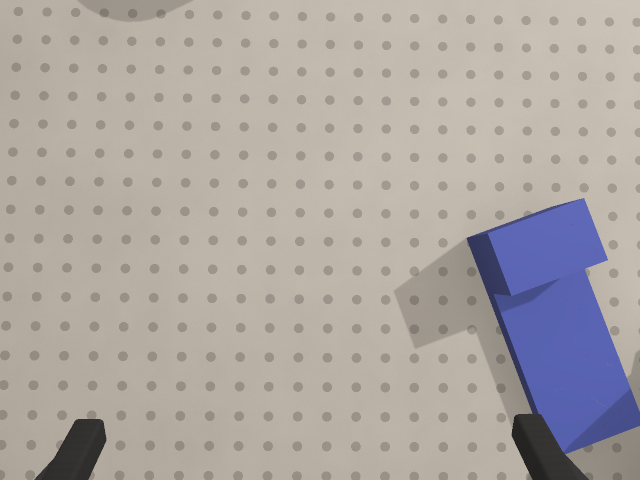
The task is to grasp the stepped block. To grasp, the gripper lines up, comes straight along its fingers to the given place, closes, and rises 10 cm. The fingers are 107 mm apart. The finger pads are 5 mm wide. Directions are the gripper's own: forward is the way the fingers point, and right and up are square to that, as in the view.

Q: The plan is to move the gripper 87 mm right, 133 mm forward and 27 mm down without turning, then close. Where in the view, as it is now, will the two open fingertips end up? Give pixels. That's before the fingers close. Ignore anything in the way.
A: (376, 289) and (591, 288)

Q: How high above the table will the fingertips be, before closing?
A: 23 mm

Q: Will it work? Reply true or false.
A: false

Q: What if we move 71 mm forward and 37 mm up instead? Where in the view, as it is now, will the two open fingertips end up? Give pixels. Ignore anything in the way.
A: (156, 209) and (460, 208)

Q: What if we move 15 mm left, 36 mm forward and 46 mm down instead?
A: (114, 468) and (421, 464)

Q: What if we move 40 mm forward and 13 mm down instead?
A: (149, 380) and (468, 376)

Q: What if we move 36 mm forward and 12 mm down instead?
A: (145, 384) and (472, 381)

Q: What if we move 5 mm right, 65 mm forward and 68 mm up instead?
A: (157, 123) and (487, 122)

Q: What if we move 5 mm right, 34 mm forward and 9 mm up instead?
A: (152, 331) and (494, 328)

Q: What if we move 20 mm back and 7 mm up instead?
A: (72, 465) and (545, 459)
